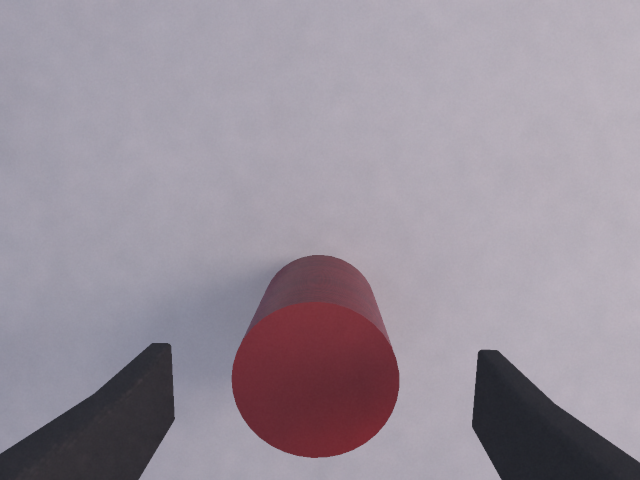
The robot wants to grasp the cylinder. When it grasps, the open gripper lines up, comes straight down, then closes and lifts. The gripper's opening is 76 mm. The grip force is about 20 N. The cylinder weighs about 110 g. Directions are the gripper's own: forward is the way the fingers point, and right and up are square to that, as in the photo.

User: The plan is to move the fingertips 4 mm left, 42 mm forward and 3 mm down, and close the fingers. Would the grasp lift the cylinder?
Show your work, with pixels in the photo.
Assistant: Open fingertips: (204, 330) and (423, 334)
Their height above the table: 40 mm
Way in: clear.
The fingers overlap it by 24 mm from their tips.
Width at the pads: 49 mm
Once gripped, the pads press on it head-on.
Weight: about 110 g
Center of mass: (317, 339), 6 mm horizontally from the middle of where it's gripped
The pads can hold that.
Answer: Yes.

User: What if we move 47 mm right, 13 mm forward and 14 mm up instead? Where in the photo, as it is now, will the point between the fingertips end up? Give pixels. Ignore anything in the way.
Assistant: (497, 318)

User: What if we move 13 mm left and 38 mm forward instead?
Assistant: (285, 328)

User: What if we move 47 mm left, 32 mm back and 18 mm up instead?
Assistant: (54, 377)

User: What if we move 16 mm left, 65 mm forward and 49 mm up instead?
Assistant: (285, 178)

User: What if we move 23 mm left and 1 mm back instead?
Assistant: (229, 387)

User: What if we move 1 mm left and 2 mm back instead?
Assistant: (321, 388)
